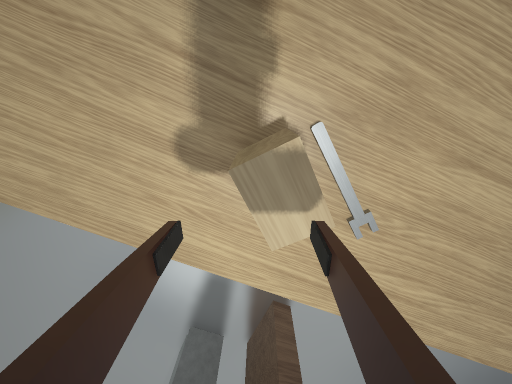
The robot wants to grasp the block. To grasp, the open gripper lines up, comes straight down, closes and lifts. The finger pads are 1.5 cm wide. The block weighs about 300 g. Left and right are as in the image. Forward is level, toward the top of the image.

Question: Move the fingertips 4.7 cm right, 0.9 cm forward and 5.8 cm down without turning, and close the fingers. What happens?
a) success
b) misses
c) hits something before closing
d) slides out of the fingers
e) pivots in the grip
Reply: c
